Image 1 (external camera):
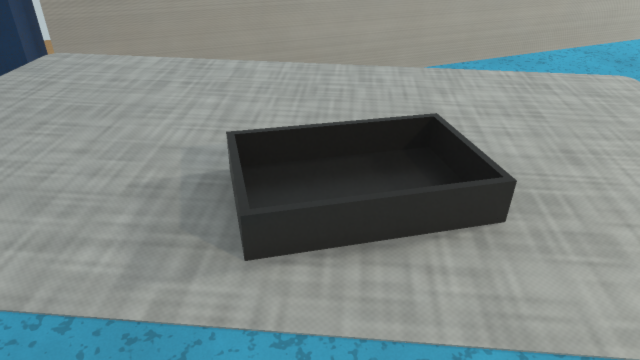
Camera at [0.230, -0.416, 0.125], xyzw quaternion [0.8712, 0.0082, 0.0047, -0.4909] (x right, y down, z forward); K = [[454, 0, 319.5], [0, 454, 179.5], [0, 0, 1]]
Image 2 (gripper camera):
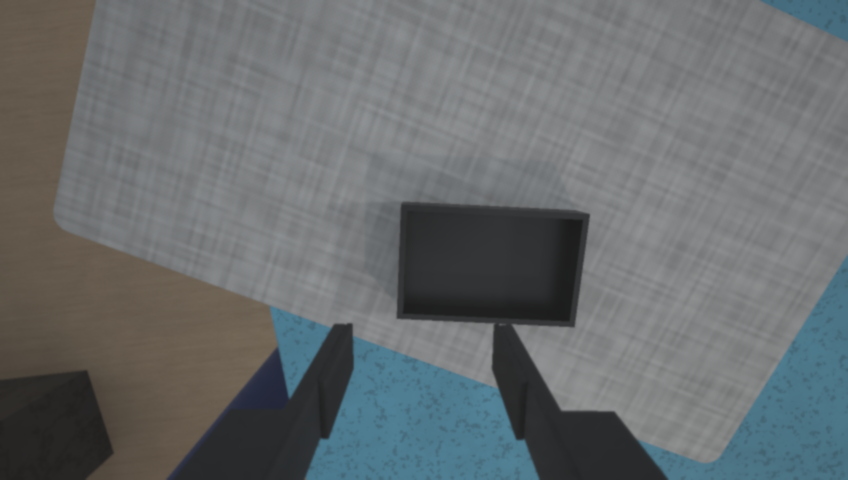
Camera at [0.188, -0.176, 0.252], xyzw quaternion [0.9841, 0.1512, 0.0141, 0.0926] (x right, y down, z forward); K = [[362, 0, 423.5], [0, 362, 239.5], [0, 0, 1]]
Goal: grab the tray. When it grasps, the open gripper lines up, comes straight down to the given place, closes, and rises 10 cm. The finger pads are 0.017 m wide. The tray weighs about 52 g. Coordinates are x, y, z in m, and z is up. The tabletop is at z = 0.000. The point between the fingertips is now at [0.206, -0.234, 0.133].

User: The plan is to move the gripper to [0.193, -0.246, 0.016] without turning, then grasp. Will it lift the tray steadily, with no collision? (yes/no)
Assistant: yes

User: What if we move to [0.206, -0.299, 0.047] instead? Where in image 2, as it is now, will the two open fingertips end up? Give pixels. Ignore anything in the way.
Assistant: [352, 372] and [431, 372]

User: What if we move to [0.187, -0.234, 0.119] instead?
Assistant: [312, 314] and [438, 315]

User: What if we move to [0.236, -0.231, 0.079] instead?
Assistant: [434, 304] and [531, 305]

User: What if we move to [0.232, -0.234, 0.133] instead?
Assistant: [423, 365] and [560, 366]
